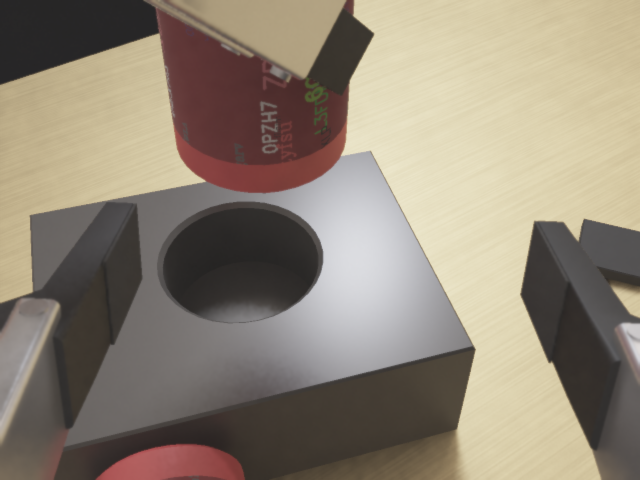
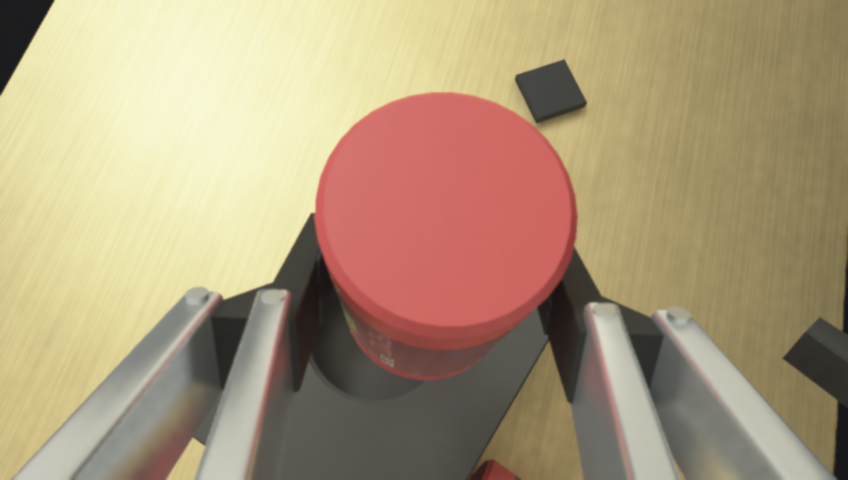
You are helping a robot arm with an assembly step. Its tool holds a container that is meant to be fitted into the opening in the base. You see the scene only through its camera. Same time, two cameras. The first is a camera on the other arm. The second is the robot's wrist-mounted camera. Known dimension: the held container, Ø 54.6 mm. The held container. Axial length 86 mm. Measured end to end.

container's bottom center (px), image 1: [261, 139]
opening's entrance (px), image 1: [240, 257]
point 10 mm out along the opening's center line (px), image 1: [238, 240]
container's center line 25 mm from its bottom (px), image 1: [258, 74]
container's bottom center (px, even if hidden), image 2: [425, 298]
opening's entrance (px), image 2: [377, 328]
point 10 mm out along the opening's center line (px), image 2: [376, 324]
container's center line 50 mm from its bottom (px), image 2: [435, 255]
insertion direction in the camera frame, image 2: [-0.02, 0.31, 0.95]
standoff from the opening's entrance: 71.7 mm
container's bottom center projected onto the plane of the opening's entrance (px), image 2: [421, 333]
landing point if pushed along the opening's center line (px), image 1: [272, 285]
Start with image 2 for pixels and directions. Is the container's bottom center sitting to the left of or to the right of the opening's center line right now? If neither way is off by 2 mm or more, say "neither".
right
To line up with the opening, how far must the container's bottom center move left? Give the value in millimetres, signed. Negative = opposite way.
+19.8
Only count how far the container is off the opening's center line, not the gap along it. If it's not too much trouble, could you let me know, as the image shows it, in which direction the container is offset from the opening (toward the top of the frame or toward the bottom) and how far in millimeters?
Toward the bottom of the frame, 2.3 mm
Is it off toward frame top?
No
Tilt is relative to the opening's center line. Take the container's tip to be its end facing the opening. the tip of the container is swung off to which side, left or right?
left
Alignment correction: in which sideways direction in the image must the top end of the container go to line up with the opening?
Left
